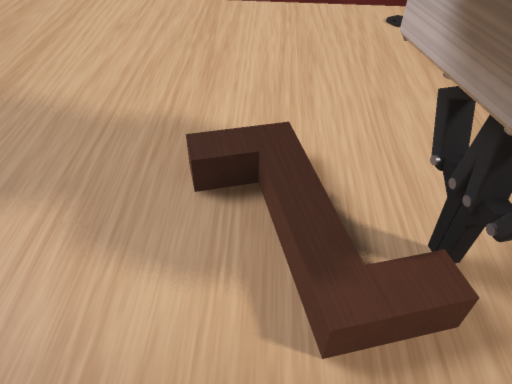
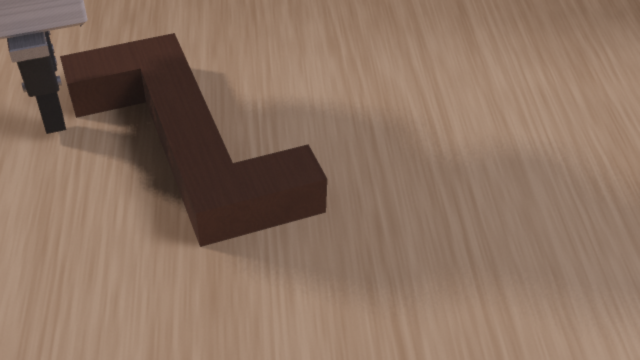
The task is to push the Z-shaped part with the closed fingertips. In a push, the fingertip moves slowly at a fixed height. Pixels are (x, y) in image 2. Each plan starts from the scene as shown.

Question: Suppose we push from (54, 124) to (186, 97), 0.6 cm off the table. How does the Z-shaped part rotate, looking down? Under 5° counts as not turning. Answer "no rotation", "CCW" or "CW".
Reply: CW

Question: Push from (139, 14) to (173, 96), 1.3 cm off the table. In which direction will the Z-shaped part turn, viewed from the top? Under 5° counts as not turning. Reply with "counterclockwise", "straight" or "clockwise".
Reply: straight

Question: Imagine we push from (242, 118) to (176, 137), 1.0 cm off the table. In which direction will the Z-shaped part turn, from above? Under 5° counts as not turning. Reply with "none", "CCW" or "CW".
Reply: none

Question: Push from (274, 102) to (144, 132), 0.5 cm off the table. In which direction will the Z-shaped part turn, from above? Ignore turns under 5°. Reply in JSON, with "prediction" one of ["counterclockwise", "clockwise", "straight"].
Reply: {"prediction": "counterclockwise"}

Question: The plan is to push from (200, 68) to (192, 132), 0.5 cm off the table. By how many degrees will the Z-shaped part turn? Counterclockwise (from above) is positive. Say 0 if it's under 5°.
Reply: 8

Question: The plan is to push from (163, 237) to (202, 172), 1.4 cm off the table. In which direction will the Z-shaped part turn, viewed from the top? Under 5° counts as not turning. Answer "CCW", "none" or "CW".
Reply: CCW

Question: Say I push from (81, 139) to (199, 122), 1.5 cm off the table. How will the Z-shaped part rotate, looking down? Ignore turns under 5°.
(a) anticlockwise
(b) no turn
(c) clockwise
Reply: b

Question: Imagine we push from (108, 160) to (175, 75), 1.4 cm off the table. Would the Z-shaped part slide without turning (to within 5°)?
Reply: No

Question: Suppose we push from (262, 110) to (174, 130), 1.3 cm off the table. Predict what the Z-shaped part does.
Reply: It slides along with almost no turn.

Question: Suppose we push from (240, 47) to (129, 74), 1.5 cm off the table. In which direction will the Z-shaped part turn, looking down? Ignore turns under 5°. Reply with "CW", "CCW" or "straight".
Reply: CCW

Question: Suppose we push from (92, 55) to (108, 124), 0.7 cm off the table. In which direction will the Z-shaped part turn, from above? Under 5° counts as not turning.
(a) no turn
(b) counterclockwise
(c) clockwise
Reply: b

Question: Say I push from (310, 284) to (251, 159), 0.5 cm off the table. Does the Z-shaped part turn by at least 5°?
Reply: Yes
